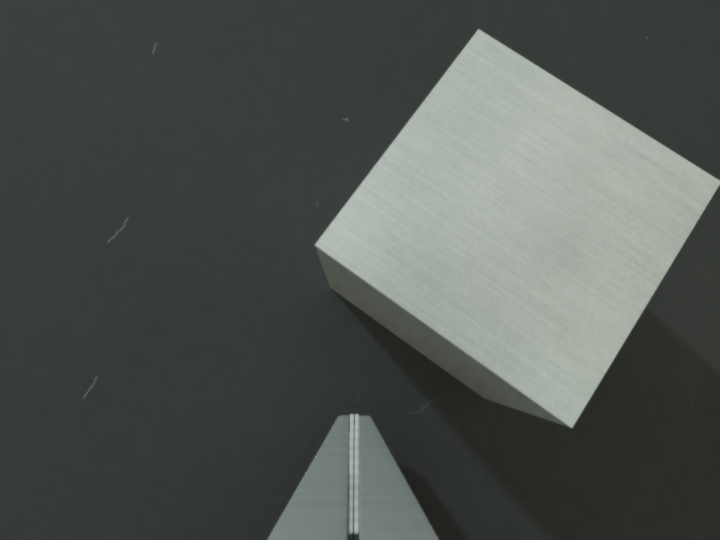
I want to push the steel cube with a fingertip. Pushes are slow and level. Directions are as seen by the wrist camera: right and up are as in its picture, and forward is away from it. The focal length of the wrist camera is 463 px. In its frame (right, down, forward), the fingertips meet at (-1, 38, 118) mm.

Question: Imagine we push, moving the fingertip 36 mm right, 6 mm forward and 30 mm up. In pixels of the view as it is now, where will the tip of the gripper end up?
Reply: (488, 302)

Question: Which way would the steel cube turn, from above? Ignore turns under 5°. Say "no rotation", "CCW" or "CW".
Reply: CCW

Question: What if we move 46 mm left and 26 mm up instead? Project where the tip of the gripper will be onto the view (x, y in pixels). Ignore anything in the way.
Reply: (172, 319)
